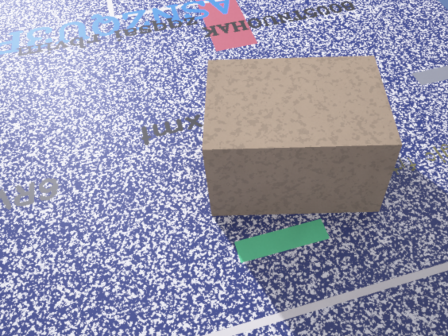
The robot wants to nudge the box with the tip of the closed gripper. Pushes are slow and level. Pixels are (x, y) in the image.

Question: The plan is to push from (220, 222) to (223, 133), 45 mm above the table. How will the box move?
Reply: It slides, and turns clockwise by about 25° (seen from above).
